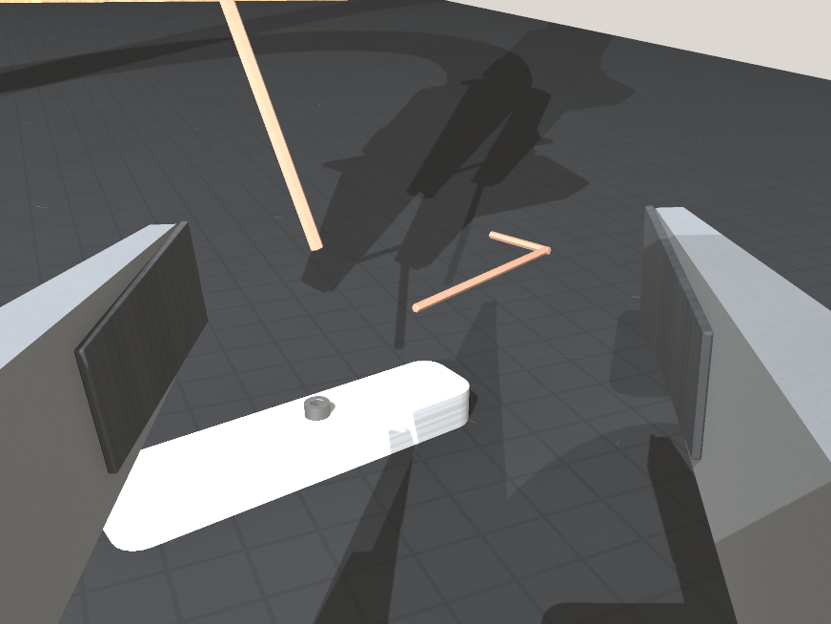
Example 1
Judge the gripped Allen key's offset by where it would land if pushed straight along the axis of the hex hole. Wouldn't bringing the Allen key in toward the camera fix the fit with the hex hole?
No
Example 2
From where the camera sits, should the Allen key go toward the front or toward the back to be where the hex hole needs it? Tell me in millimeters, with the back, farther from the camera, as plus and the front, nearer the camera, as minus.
+3 mm
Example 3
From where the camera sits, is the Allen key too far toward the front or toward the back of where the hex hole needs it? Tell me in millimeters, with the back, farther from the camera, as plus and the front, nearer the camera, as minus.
-3 mm
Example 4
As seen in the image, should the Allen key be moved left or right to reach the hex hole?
Left
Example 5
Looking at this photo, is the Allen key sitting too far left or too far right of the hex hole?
It's sitting too far right.
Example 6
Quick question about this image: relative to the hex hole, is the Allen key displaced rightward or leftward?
It's displaced rightward.
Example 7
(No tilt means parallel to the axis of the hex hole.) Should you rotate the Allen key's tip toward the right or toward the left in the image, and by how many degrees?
Toward the left, 17°
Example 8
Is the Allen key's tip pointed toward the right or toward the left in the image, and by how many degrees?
Toward the right, 17°
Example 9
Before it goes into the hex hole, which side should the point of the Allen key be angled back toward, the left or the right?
It should be angled back toward the left.
